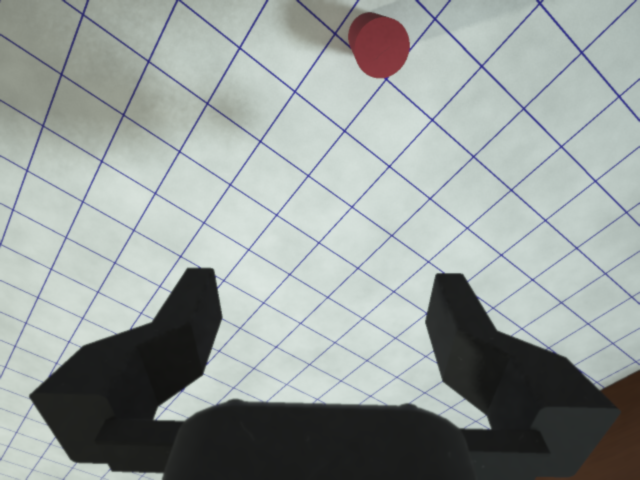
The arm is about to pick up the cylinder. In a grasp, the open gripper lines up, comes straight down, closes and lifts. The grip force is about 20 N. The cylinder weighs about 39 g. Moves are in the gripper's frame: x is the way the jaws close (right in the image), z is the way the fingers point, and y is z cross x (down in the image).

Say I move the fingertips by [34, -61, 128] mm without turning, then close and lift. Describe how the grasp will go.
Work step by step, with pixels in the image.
Open fingertips: [323, 58] and [458, 59]
Their height above the table: 54 mm
Way in: clear.
The fingers overlap it by 24 mm from their tips.
Width at the pads: 29 mm
Once gripped, the pads press on it head-on.
Weight: about 39 g
Center of mass: [374, 41], 6 mm horizontally from the middle of where it's gripped
The pads can hold that.
Answer: It's held firmly, and lifts cleanly.

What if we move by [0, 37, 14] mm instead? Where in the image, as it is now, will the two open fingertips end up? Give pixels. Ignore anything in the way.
[238, 338] and [408, 343]

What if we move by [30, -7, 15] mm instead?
[307, 254] and [506, 259]

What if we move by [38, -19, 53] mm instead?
[329, 185] and [497, 188]

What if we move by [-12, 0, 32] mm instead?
[210, 244] and [384, 247]

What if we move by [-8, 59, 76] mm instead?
[249, 286] and [371, 288]

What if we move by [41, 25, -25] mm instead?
[334, 405] and [560, 411]

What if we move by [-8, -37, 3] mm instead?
[178, 195] and [421, 200]
